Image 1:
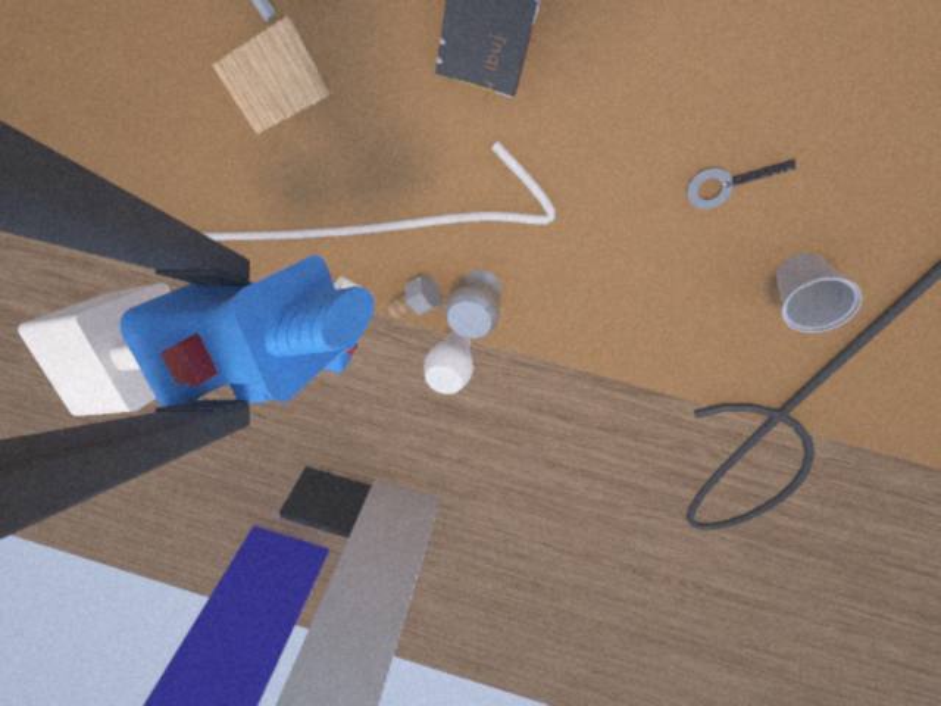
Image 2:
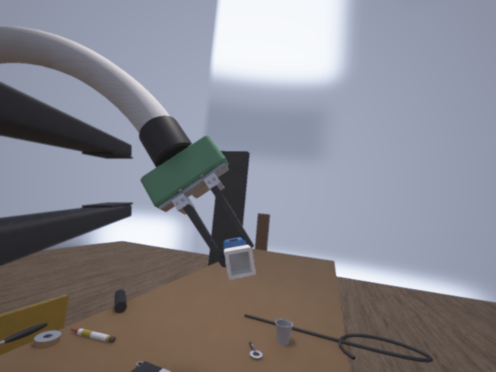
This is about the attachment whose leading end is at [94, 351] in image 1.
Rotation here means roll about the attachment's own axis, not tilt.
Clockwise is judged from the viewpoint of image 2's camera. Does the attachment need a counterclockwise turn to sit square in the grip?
yes
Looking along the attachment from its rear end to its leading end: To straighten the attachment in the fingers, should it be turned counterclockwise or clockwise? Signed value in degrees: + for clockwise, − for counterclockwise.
26
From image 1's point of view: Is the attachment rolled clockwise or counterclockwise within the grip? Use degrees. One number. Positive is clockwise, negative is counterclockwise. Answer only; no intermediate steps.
-26
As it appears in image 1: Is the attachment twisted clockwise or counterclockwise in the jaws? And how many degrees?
26° counterclockwise
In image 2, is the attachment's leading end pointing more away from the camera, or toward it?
toward
